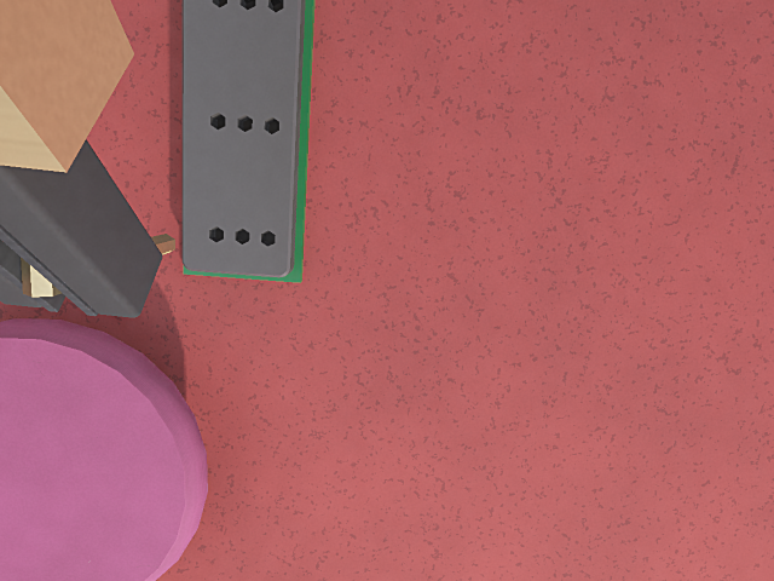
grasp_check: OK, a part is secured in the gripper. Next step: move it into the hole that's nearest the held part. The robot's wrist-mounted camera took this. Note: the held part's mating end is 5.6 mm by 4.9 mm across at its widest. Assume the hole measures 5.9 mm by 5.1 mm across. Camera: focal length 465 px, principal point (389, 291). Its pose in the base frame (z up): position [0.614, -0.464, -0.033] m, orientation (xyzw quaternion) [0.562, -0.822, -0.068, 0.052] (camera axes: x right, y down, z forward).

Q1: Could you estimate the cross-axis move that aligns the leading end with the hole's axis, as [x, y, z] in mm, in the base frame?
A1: [0.7, 0.5, 0.0]
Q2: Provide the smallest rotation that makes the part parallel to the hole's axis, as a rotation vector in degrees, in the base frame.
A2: [-1, 3, 0]
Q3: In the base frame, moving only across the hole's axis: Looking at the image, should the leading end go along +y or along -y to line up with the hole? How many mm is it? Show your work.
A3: Move down in the image ≈ -0.6 mm, along [-0.97, 0.23, 0.00]
Move farther from the camera ≈ 0.6 mm, along [0.23, 0.97, 0.00]
y: -0.6 × 0.23 + 0.6 × 0.97 = 0.4 mm
Answer: 0.4 mm +y
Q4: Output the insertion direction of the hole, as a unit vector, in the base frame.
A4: [0.00, 0.00, -1.00]
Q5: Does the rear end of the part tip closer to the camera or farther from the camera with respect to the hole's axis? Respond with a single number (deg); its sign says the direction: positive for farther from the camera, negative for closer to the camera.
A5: -1
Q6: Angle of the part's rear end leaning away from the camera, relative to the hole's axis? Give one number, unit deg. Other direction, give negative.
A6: -1
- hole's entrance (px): (216, 234)
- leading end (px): (166, 243)
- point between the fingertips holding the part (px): (89, 281)
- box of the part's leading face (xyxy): [157, 233, 175, 253]
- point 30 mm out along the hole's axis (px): (180, 239)
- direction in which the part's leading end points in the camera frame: [-0.04, -0.22, 0.98]
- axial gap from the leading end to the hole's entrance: 40.5 mm
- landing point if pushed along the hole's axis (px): (218, 235)
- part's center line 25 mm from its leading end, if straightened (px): (114, 251)
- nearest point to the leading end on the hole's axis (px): (164, 241)
